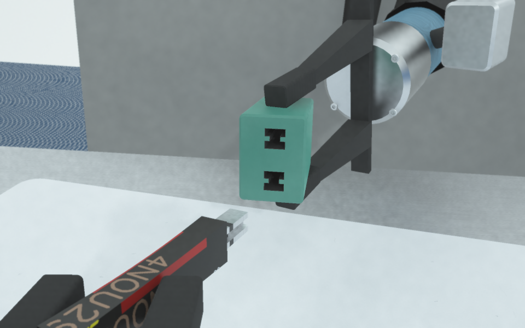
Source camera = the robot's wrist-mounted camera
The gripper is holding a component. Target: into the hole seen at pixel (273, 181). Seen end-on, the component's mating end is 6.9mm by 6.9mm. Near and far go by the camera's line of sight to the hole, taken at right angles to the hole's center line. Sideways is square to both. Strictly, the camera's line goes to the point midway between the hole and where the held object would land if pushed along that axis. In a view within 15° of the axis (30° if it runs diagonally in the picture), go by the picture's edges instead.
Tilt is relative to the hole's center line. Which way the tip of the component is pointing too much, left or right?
It points too much to the right.

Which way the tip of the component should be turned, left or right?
It should be turned to the left.

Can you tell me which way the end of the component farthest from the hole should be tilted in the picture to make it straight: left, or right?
Right

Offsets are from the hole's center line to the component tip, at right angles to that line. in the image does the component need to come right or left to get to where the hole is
right

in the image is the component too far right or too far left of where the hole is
too far left

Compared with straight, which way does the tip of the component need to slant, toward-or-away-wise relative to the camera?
Away from the camera

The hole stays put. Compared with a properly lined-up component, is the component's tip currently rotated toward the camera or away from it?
The tip is rotated 8° toward the camera.

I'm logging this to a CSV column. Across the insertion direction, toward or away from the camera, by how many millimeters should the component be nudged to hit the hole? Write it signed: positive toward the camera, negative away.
7.4

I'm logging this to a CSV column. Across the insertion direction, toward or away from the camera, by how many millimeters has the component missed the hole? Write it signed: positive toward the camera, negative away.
-7.4

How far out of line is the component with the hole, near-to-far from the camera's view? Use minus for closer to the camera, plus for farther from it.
+7.4 mm
